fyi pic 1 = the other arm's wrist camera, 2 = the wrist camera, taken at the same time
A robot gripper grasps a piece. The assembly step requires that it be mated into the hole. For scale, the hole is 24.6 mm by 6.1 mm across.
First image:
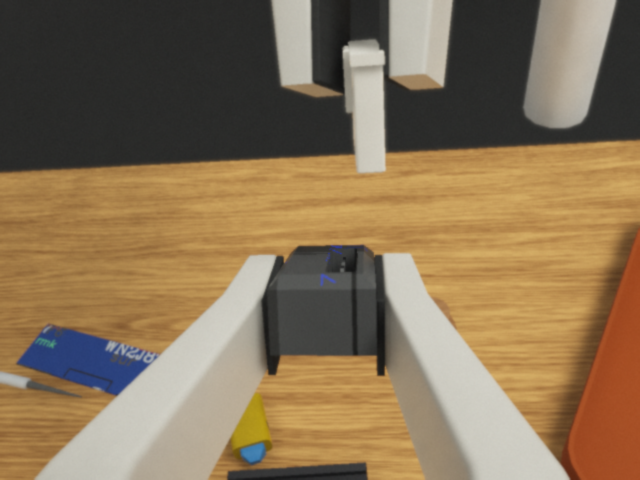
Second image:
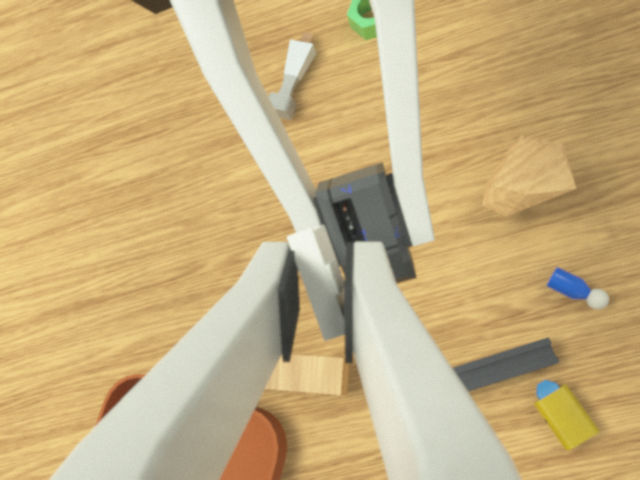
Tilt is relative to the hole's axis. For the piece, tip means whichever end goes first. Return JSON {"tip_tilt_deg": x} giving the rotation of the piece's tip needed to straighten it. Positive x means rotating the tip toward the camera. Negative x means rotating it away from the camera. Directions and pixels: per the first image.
{"tip_tilt_deg": 14}

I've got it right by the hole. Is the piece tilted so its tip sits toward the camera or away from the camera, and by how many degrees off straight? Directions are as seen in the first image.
Tip away from the camera, 14°

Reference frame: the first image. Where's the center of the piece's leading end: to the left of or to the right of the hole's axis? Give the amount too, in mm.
right, 6.0 mm

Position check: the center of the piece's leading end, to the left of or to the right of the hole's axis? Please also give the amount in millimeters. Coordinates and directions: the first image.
right, 6.0 mm

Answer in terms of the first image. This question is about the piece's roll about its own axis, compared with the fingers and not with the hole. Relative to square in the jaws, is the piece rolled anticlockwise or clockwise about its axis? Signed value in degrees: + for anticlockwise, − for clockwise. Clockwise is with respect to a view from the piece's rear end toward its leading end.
19

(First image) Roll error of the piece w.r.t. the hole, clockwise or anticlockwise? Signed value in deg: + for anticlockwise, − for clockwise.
2

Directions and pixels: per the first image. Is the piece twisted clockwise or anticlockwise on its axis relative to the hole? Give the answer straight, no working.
anticlockwise

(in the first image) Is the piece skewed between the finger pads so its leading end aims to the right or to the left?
left

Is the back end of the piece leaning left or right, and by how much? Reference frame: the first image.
Left, 2°

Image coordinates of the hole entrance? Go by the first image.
(342, 259)

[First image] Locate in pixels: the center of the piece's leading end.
(368, 156)

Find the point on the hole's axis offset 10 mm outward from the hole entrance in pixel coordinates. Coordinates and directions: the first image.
(341, 214)

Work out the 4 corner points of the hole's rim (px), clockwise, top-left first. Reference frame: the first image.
(332, 248), (357, 248), (355, 272), (324, 272)

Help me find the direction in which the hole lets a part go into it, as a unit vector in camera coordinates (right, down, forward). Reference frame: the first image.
[0.03, 0.98, 0.18]

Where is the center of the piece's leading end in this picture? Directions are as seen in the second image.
(329, 270)

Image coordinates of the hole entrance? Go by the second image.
(354, 238)

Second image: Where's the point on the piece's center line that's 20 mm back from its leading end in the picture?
(319, 283)

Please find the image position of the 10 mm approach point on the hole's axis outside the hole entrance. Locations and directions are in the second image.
(353, 249)

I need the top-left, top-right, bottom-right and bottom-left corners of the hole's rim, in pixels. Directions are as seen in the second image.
(331, 203), (351, 197), (376, 271), (356, 277)

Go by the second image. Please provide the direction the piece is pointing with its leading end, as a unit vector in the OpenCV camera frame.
[0.14, -0.10, 0.99]

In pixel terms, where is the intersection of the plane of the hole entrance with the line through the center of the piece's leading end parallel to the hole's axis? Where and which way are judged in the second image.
(334, 242)

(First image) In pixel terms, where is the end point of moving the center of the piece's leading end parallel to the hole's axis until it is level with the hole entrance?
(369, 259)

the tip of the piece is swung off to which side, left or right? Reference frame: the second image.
right

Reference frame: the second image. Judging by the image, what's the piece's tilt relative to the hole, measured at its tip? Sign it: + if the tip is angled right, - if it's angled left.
5°
